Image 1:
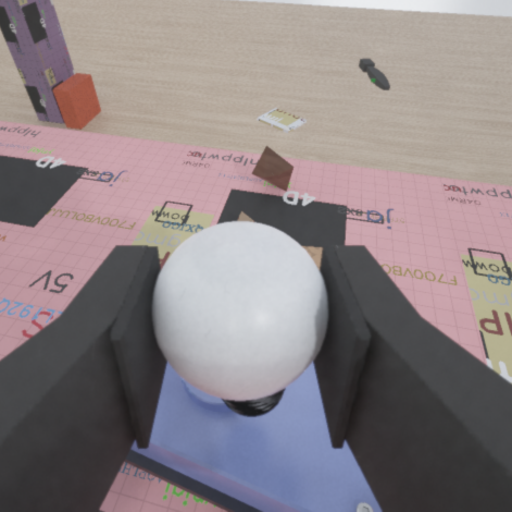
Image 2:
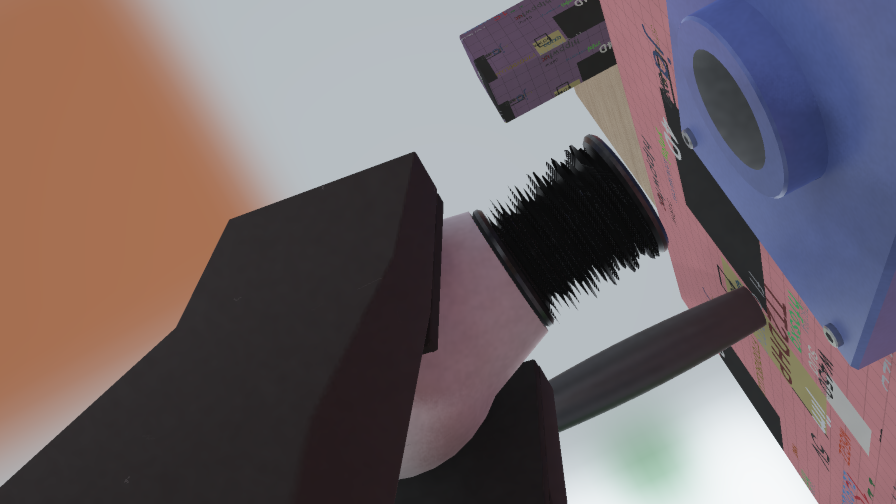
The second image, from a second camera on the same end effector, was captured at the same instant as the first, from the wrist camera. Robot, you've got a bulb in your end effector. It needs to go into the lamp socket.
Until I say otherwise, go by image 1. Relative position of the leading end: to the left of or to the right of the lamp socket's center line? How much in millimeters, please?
8 mm right

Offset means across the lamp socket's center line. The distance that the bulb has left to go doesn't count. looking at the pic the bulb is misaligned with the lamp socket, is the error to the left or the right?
to the right

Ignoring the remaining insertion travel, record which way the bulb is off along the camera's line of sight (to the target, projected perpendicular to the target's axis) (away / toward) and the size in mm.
Toward, 16 mm

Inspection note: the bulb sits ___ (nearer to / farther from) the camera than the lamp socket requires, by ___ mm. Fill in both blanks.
Nearer to, 16 mm

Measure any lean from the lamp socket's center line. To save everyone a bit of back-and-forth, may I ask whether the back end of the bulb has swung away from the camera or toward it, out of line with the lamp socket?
Toward

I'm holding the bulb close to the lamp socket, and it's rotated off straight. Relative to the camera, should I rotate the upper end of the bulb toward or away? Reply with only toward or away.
away

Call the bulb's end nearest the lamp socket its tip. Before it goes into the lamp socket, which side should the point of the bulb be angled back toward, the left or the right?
It should be angled back toward the left.

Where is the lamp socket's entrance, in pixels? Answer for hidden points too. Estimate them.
(222, 359)

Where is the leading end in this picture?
(251, 382)

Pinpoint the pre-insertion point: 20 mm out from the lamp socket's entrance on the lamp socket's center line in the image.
(220, 325)

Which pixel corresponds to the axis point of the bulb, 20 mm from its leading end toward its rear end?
(246, 346)

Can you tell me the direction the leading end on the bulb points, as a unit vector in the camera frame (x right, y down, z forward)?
[0.08, 0.64, 0.77]

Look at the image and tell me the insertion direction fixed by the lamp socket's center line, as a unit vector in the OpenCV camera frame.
[0.00, 0.69, 0.73]

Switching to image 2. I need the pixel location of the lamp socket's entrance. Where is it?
(727, 110)

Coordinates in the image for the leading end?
(629, 190)

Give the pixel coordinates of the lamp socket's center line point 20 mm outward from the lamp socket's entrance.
(595, 179)

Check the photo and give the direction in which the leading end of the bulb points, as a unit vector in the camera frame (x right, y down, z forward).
[0.83, -0.56, -0.07]

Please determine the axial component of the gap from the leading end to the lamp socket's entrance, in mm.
19

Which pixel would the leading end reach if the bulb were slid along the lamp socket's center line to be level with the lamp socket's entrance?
(779, 112)

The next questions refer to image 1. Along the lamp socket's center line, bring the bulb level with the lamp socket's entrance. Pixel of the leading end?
(250, 411)
